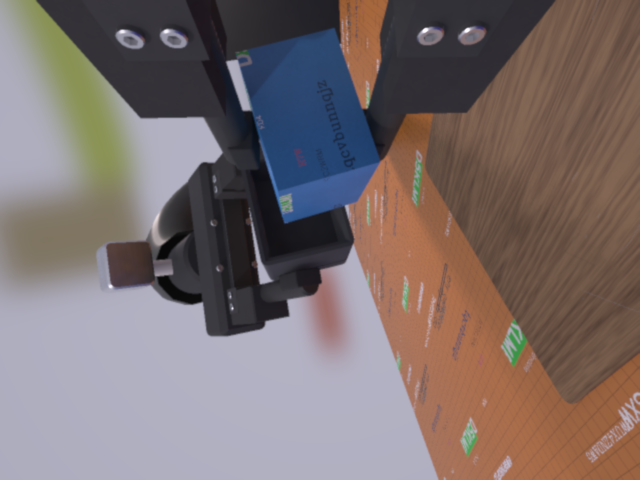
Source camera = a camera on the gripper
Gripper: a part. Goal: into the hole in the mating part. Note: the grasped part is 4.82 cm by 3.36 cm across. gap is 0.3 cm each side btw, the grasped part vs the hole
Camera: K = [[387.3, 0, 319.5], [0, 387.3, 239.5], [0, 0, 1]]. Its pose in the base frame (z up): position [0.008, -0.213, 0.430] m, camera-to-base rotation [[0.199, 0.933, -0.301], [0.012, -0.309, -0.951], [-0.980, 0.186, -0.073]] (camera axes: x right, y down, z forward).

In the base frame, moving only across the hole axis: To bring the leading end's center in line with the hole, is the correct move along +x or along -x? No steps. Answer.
+x

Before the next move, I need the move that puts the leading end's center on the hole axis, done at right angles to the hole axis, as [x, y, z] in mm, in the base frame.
[4.5, -0.1, 6.5]

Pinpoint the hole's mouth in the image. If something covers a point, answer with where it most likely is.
(295,198)

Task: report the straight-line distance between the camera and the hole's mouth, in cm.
20.2 cm

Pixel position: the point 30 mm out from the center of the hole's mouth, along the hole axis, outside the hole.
(292,172)

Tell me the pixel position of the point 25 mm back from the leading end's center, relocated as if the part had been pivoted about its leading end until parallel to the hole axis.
(304,131)

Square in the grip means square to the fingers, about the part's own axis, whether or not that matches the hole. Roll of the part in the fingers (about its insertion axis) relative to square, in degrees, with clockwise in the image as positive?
-16°

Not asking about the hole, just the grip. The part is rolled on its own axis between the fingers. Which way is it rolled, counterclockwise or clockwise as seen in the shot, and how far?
Counterclockwise, 16°

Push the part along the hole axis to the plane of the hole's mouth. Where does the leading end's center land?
(305,188)

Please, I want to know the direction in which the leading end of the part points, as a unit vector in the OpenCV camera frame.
[-0.05, 0.15, 0.99]

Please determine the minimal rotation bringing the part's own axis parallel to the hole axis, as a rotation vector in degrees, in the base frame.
[0, 0, 8]

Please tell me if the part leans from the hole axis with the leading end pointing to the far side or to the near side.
far side

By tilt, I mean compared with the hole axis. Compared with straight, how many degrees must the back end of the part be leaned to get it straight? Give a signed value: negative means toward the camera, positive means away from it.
+8°

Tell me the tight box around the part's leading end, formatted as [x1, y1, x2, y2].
[254, 104, 357, 223]

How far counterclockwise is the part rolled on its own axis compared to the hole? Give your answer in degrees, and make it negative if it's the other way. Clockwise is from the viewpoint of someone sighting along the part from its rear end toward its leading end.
3

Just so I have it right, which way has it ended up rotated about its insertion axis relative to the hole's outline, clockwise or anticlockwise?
Anticlockwise

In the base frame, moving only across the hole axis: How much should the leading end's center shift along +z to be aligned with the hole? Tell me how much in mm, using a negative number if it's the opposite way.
6.5

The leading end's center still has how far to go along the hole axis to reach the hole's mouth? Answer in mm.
28.9 mm

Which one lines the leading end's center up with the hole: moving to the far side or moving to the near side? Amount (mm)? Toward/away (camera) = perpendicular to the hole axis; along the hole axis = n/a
near side, 5.3 mm

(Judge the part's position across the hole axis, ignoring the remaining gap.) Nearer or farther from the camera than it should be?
farther

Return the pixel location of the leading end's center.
(305,162)

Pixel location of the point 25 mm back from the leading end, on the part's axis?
(306,139)
